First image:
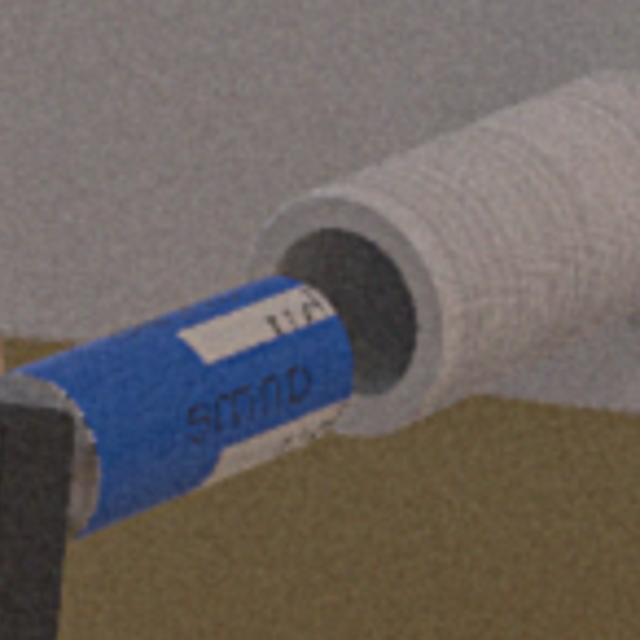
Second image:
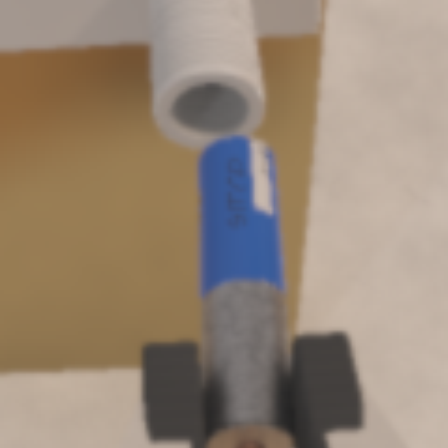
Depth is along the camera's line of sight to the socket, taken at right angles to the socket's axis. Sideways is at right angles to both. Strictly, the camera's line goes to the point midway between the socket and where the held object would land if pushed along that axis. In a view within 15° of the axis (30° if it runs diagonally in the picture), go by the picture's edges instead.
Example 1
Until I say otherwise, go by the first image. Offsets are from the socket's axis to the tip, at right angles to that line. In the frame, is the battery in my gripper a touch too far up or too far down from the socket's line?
down
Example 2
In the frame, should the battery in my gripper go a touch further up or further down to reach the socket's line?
up
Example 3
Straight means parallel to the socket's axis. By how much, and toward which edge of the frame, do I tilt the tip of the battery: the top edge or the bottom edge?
2° toward the top edge
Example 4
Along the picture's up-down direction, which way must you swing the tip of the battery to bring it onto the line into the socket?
Upward
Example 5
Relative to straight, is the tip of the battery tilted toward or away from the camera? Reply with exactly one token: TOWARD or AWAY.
TOWARD
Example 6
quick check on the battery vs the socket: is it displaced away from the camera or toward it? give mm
toward the camera, 3 mm
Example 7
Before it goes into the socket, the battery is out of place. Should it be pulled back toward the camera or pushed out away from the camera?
Pushed out
